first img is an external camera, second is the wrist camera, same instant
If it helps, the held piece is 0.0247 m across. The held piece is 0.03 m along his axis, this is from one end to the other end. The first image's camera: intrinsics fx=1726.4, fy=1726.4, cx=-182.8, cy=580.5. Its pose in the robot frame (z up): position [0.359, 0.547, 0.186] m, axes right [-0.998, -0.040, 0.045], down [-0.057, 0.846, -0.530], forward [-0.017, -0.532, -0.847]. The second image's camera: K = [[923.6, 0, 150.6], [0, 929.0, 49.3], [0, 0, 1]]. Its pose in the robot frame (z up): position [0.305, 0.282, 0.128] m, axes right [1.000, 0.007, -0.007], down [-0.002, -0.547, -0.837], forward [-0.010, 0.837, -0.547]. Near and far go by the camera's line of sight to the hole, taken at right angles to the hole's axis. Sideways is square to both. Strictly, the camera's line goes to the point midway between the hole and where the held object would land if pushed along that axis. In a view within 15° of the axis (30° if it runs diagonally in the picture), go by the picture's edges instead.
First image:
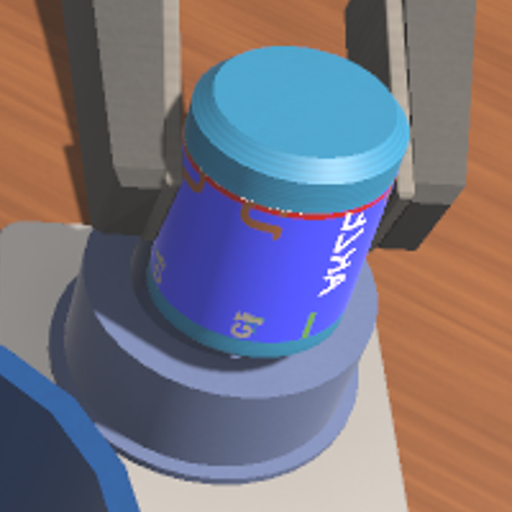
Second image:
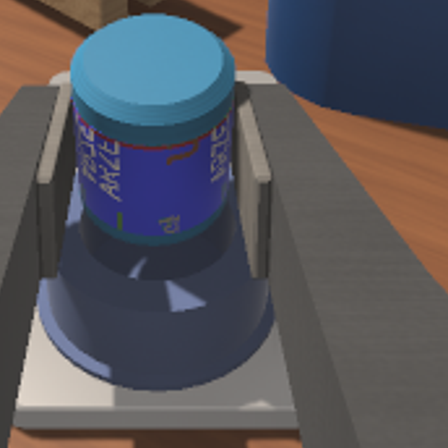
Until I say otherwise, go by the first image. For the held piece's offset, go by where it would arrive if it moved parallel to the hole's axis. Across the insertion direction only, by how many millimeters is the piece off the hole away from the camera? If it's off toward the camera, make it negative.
-4.2 mm
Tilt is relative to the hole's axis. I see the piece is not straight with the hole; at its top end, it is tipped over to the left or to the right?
It is tipped to the left.
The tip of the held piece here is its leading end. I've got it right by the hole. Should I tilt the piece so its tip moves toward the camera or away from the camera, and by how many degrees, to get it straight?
Tip away from the camera, 6°
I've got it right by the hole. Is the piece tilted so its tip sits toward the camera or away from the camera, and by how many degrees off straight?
Tip toward the camera, 6°
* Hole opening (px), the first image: (229, 280)
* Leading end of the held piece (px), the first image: (241, 300)
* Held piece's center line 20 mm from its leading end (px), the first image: (281, 172)
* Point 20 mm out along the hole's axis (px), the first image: (271, 166)
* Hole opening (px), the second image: (157, 221)
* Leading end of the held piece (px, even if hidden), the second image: (153, 194)
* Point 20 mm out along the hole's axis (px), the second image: (156, 125)
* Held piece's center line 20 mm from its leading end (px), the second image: (153, 107)
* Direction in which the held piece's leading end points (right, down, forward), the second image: [0.01, 0.77, 0.64]
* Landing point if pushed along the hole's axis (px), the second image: (153, 202)
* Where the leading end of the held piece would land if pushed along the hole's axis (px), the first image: (237, 309)
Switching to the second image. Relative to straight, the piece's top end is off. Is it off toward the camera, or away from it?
toward
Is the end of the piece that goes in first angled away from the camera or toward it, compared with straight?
away
